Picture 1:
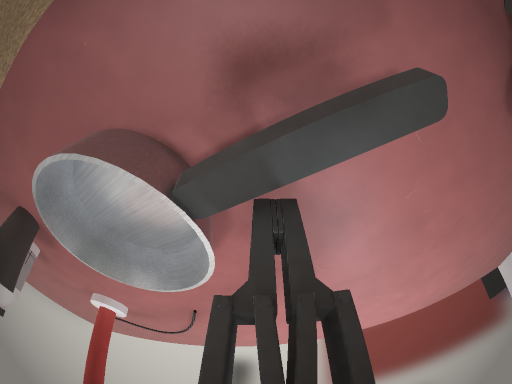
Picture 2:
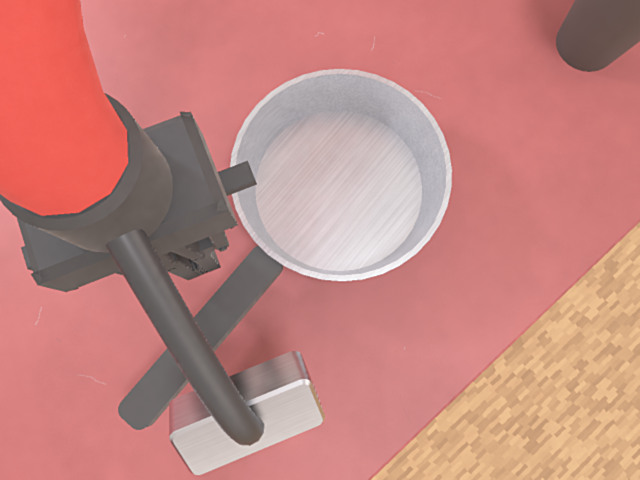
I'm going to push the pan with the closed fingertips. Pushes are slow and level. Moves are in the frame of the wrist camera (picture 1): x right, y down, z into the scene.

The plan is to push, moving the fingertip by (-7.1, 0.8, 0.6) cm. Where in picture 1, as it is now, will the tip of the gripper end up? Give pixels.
(161, 221)

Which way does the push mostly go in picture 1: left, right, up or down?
left

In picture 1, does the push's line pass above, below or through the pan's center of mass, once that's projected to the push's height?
Through it

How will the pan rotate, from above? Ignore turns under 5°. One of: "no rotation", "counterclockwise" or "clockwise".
no rotation
